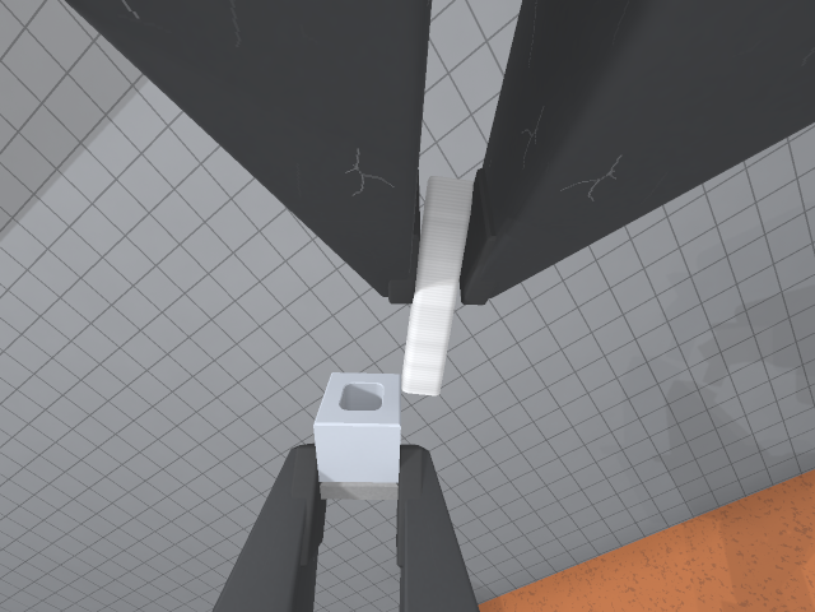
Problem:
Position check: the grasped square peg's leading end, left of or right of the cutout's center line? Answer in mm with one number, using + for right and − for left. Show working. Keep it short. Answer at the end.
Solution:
Leading end at (420, 384), cutout at (362, 395)
Gap along the axis ≈ 3.3 mm
Pushed straight in, it lands at (419, 396)
Its miss has a component of 57.0 px right
Scale that way ≈ 4.39 px/mm
Offset = 57.0 / 4.39 = 13.0 mm
So: +13.0
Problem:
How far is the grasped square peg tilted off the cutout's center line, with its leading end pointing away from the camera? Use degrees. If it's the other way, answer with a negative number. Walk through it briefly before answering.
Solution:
If it were straight, the grasped square peg would be seen about 52° from end-on
It's seen about 61° from end-on
Its rear end leans 61 - 52 = 9° farther from the camera, so its leading end points closer to the camera
So: -9
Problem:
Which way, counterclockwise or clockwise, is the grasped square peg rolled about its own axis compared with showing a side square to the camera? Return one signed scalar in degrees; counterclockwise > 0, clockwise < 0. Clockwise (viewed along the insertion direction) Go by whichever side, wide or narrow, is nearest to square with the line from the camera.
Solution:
+8
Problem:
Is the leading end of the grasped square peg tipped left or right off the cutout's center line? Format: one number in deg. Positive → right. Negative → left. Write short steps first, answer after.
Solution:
Leading end at (420, 384)
30 mm back along its center line: (440, 249)
If it were straight, that would be at (429, 252)
The difference has a component of 13.6 px right
At about 5.17 px/mm, that's 13.6 / 5.17 = 2.6 mm
Its rear end leans asin(2.6 / 30) = 5° that way, so its leading end points left
So: -5
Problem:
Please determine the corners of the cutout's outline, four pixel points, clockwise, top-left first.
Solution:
(345, 382), (383, 383), (381, 410), (338, 409)
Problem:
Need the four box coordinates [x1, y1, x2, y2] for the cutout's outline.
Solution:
[338, 382, 383, 410]
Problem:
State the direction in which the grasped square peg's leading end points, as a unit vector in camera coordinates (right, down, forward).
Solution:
[-0.12, 0.96, 0.25]
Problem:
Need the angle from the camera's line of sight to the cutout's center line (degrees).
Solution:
50 deg
